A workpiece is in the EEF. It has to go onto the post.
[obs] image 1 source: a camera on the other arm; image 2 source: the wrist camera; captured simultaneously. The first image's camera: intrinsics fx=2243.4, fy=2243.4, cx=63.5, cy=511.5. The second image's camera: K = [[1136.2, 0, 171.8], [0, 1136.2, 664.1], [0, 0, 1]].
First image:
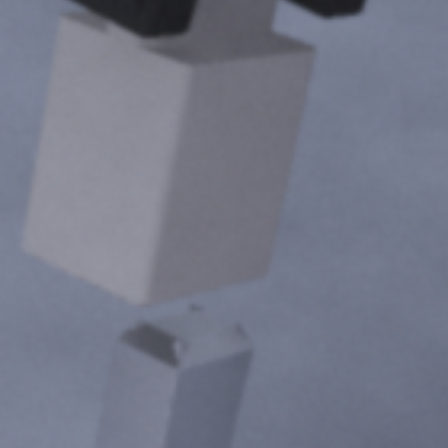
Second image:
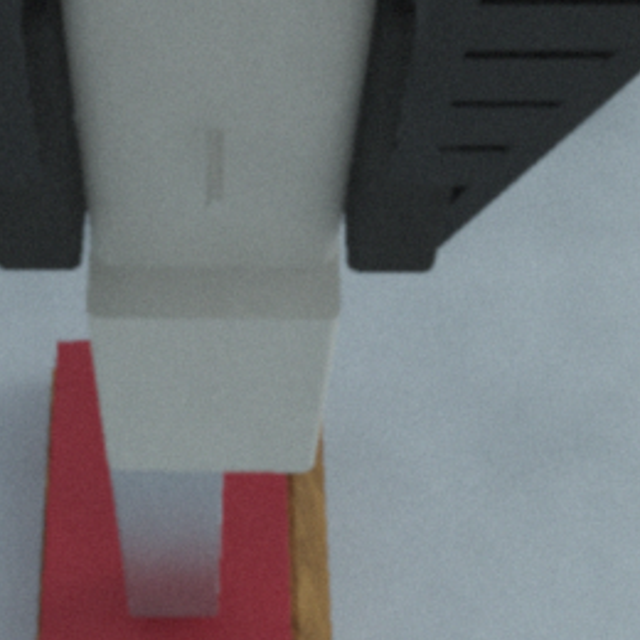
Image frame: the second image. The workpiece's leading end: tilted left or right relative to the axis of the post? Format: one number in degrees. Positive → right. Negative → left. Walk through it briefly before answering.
Leading end at [211, 401]
30 mm back along its center line: [215, 169]
If it were straight, that would be at [215, 165]
The difference has a component of 0.3 px left
At about 13.44 px/mm, that's 0.3 / 13.44 = 0.0 mm
Its back end leans asin(0.0 / 30) = 0° that way
Final answer: 0
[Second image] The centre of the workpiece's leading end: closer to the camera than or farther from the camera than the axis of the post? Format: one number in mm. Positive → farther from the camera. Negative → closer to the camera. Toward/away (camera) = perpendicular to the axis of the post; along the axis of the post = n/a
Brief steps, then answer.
The second image: leading end at [211, 401], post at [165, 408]
The first image: leading end at [145, 263], post at [189, 324]
Let g be the gap along the axis, d the offset away from the second image's camera, and s the offset to the right in the second image
s ≈ 4.7 mm
In the second image it looks 0.4 mm out along the axis: 0.57 g + 0.82 d - 0.03 s = 0.4
In the first image it looks 4.8 mm out along the axis: 0.93 g - 0.2 d - 0.3 s = 4.8
Solving: g = 5.9 mm, d = -3.5 mm
Final answer: -3.5
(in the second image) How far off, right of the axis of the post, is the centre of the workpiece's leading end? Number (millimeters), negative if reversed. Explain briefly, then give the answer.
Leading end at [211, 401], post at [165, 408]
Gap along the axis ≈ 6.0 mm
Pushed straight on, it lands at [210, 435]
Its miss has a component of 45.2 px right
Scale that way ≈ 9.57 px/mm
Offset = 45.2 / 9.57 = 4.7 mm
Final answer: 4.7
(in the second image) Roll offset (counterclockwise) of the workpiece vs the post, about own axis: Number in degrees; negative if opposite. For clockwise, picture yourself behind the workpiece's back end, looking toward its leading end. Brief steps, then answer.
Across its leading end, its midline runs from [111, 400] to [312, 402]
Matched to the post, that would run from [111, 402] to [312, 401]
So it's rolled about 1° clockwise
Final answer: -1
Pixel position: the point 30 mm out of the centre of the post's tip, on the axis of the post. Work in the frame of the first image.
[253, 28]
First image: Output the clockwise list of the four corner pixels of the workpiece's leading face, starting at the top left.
[15, 249], [149, 222], [271, 277], [140, 309]
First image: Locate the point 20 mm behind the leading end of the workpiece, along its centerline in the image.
[184, 63]
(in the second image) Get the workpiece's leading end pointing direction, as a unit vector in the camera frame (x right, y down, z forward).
[0.02, 0.36, 0.93]
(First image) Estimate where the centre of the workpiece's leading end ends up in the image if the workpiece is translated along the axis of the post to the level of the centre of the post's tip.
[133, 319]
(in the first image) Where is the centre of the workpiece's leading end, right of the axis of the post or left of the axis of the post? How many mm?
left, 5.5 mm
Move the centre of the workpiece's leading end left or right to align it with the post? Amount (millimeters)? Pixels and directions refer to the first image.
right, 5.5 mm
